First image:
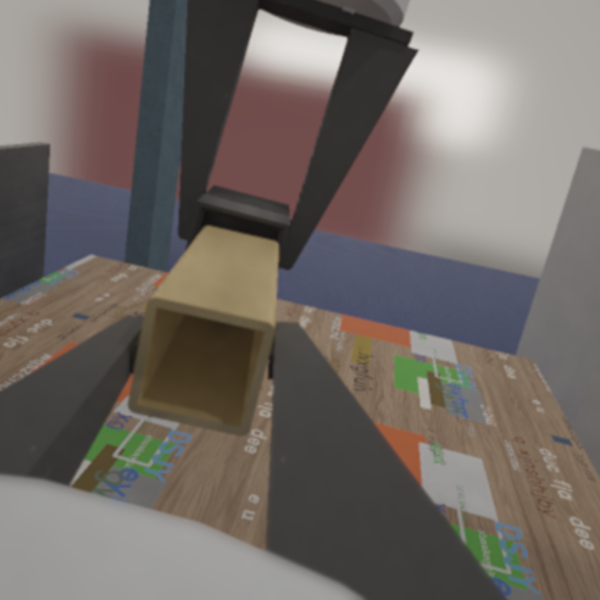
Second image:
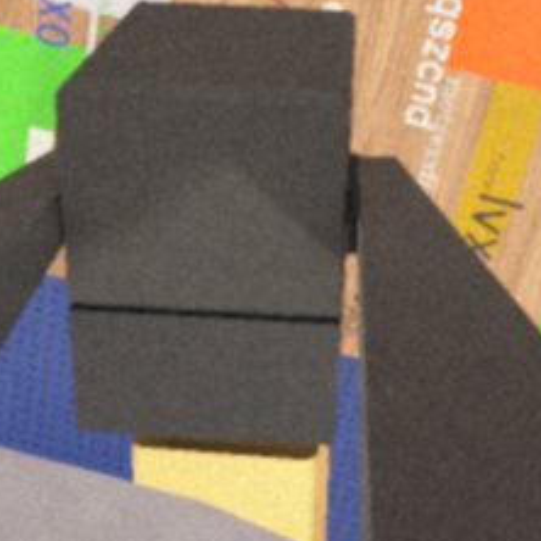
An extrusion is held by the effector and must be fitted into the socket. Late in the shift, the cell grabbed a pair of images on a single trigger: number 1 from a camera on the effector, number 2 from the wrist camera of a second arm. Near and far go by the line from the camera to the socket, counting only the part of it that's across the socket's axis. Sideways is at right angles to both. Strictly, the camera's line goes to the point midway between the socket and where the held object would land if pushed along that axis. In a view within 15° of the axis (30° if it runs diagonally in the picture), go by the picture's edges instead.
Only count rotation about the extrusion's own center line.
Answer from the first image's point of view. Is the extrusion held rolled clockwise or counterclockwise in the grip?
Clockwise
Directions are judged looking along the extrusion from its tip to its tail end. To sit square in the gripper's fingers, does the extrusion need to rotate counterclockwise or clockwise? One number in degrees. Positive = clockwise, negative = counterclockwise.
11.0
